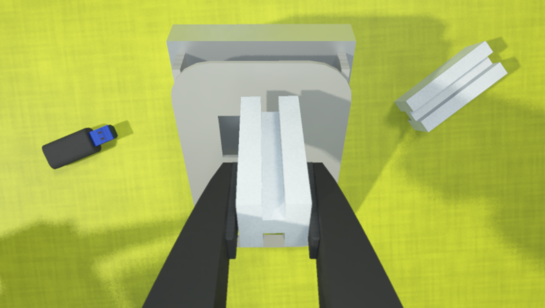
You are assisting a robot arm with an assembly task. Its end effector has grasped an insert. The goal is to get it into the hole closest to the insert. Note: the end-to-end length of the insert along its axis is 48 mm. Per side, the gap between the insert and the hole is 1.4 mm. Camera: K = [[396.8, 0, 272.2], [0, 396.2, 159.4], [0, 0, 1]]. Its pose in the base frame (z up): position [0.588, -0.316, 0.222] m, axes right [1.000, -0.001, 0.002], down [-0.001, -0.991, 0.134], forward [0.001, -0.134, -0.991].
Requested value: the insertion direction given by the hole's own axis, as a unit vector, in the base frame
[0.00, 0.59, -0.81]
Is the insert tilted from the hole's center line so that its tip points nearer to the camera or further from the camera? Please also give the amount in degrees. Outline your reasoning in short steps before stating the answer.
Tip at (269, 118)
30 mm back along its center line: (272, 179)
If it were straight, that would be at (269, 178)
The difference has a component of 0.7 px further from the camera
At about 2.2 px/mm, that's 0.7 / 2.2 = 0.3 mm
Its back end leans asin(0.3 / 30) = 1° that way, so its tip points nearer to the camera
So: Nearer, 1°
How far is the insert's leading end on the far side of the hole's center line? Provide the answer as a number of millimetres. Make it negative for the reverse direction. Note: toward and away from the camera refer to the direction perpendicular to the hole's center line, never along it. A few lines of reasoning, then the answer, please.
Tip at (269, 118), hole at (247, 137)
Gap along the axis ≈ 8.8 mm
Pushed straight in, it lands at (269, 104)
Its miss has a component of 34.0 px nearer to the camera
Scale that way ≈ 1.98 px/mm
Offset = 34.0 / 1.98 = 17.2 mm
So: -17.2
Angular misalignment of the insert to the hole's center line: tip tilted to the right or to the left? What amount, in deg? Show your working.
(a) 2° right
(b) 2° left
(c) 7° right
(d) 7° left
Tip at (269, 118)
30 mm back along its center line: (272, 179)
If it were straight, that would be at (269, 178)
The difference has a component of 2.6 px to the right
At about 3.21 px/mm, that's 2.6 / 3.21 = 0.8 mm
Its back end leans asin(0.8 / 30) = 2° that way, so its tip points to the left
So: b
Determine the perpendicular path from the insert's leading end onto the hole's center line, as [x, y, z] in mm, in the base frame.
[-9.1, -13.4, -9.9]
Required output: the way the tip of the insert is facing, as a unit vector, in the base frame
[-0.03, 0.60, -0.80]
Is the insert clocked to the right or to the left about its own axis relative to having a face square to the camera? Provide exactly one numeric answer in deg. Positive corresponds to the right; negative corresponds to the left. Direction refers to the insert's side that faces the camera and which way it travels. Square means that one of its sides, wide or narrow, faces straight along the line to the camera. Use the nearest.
1
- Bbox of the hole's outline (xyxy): [218, 115, 275, 157]
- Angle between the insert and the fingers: 2°
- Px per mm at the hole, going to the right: 2.4
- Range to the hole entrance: 16.3 cm
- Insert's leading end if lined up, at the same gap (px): (246, 152)
